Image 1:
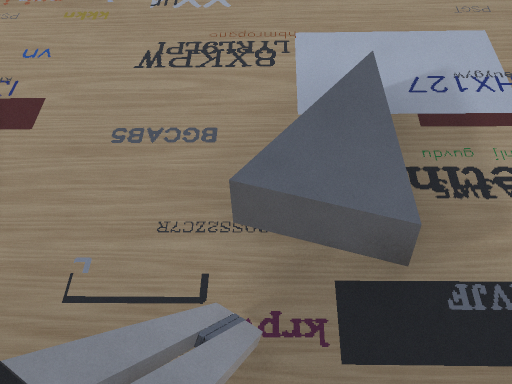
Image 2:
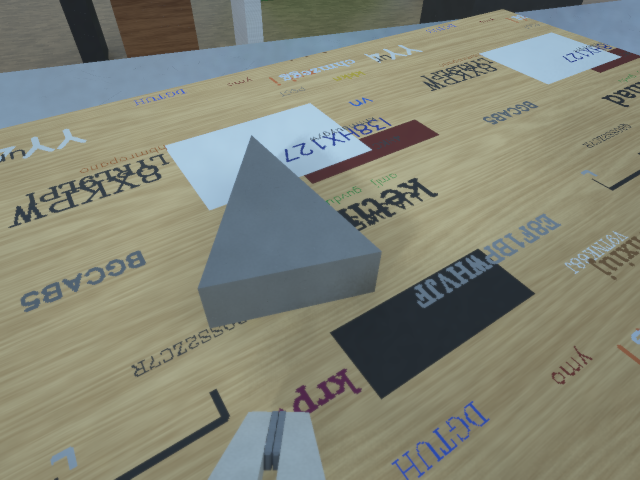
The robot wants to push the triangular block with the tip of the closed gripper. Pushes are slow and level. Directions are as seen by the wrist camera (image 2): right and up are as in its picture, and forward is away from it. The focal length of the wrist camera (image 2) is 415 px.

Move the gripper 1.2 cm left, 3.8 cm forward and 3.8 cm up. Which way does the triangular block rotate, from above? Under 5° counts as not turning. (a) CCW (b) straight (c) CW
c
